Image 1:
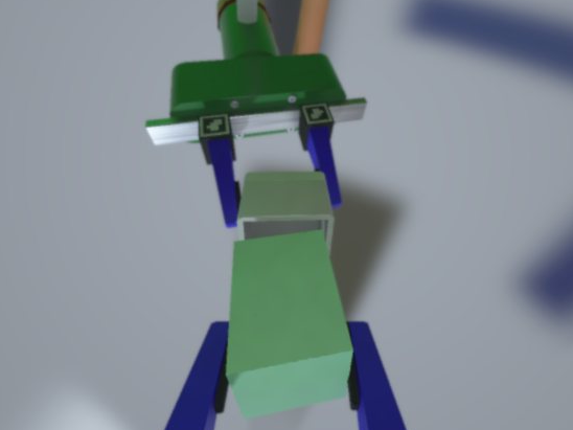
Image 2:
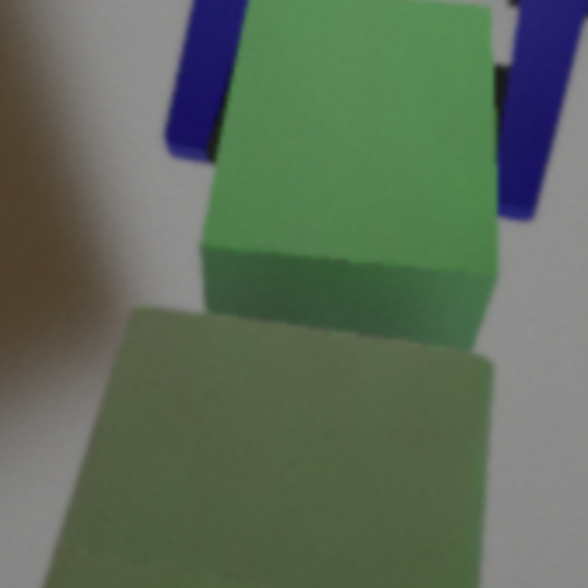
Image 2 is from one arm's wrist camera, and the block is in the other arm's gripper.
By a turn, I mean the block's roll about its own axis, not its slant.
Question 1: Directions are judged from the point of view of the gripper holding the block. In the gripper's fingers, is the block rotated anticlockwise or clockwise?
Anticlockwise
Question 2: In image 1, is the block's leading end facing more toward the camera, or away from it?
Away
